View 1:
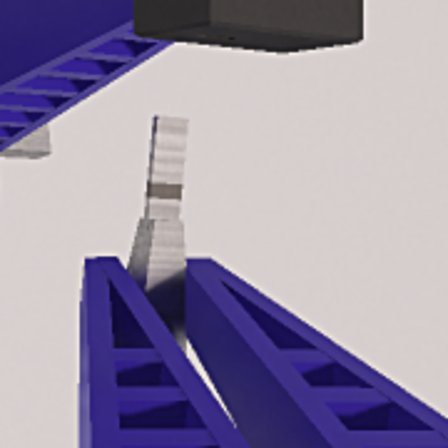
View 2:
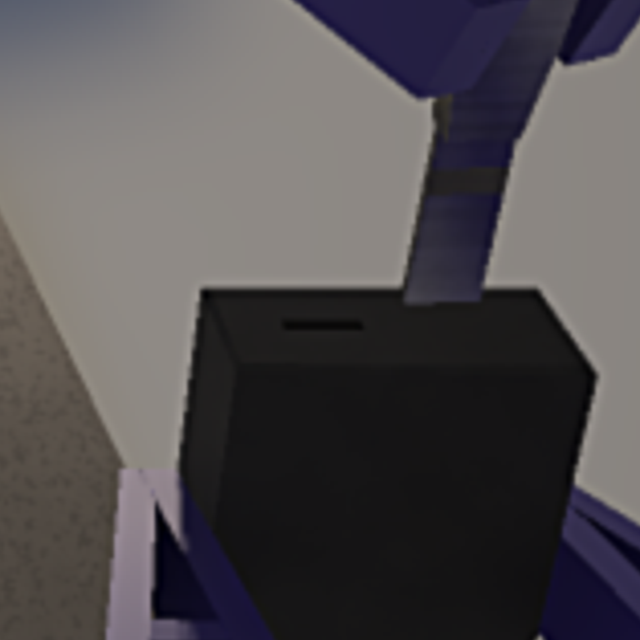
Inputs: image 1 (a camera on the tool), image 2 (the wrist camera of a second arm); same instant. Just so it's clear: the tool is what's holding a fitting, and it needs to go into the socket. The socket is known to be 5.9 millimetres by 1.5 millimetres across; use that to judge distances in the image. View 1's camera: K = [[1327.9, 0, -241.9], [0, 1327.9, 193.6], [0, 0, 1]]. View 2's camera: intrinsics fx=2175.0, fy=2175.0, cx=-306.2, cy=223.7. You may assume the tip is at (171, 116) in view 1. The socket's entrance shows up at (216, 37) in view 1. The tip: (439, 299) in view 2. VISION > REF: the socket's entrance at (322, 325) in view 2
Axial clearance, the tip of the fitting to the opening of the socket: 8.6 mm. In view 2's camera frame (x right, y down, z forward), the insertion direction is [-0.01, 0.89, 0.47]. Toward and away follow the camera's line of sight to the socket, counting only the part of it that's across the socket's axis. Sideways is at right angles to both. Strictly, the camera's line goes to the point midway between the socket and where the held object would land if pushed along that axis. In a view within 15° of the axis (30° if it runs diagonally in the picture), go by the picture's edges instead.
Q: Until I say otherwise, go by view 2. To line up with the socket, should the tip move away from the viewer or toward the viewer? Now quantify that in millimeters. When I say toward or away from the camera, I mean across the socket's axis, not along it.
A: 9.1 mm away

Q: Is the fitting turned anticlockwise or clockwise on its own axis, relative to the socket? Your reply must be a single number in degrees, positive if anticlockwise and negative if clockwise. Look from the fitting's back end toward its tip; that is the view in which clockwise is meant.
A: 3

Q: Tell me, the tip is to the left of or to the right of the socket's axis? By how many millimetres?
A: 7.4 mm right

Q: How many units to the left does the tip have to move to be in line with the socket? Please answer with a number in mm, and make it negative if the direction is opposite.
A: 7.4

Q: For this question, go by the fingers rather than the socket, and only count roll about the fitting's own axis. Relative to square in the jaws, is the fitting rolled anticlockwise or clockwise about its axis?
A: clockwise

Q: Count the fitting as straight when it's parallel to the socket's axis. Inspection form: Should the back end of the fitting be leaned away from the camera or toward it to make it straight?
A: The back end should be leaned 6° away from the camera.

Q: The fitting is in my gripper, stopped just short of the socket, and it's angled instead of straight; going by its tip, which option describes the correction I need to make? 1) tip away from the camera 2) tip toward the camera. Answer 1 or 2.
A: 2
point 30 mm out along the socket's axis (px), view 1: (215, 287)
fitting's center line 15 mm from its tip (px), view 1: (160, 232)
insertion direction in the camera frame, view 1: [0.02, -1.00, 0.03]
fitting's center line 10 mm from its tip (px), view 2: (467, 172)
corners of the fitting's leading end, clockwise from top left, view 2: (399, 297), (475, 294), (480, 301), (403, 303)
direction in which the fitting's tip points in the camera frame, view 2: [0.01, 0.83, 0.55]
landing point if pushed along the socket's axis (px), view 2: (419, 407)
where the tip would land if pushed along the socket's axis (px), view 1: (171, 50)
